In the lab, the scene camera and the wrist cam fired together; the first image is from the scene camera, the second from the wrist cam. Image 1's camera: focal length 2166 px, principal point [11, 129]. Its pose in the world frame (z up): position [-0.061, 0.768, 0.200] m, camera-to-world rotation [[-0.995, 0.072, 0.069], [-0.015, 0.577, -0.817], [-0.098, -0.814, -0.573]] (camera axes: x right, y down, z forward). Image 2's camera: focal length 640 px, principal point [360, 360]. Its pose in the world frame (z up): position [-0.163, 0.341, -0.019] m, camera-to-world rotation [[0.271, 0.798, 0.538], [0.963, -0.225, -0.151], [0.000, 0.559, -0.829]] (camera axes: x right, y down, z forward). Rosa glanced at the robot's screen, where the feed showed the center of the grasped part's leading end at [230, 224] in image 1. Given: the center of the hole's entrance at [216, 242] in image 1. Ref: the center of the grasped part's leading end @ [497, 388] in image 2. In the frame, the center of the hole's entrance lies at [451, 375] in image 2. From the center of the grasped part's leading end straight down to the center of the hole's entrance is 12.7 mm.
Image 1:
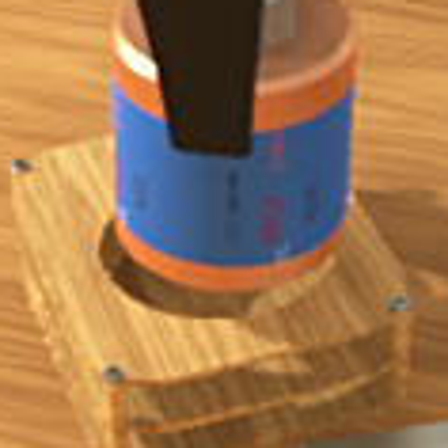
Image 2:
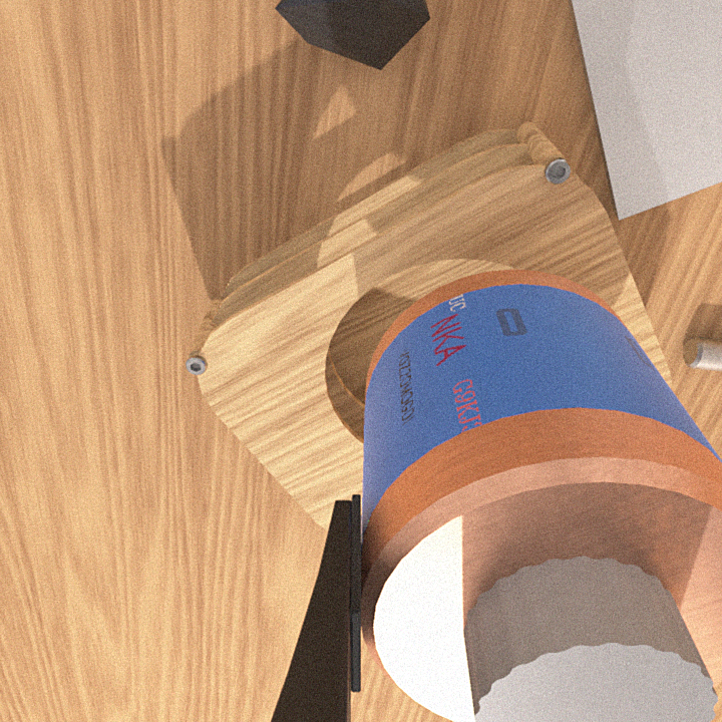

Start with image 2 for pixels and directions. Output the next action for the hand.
Tilt the grasped part's back end 3° away from the viewer, pivoting on its leading end. Shift the grasped part 9.2 mm to the left and 3.1 mm away from the viewer. Then guide it straight in.
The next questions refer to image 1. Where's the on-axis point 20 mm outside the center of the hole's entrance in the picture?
[213, 179]
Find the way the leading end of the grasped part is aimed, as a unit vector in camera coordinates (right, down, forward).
[0.04, 0.82, 0.57]
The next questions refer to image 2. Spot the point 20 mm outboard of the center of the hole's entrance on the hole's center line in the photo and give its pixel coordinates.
[462, 430]
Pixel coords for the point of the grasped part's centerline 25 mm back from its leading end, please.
[519, 464]
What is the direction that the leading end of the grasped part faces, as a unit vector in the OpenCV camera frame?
[0.02, -0.52, 0.86]
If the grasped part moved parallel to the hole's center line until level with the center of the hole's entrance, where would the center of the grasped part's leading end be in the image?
[487, 355]
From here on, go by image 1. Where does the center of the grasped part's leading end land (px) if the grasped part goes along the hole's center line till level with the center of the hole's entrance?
[232, 264]
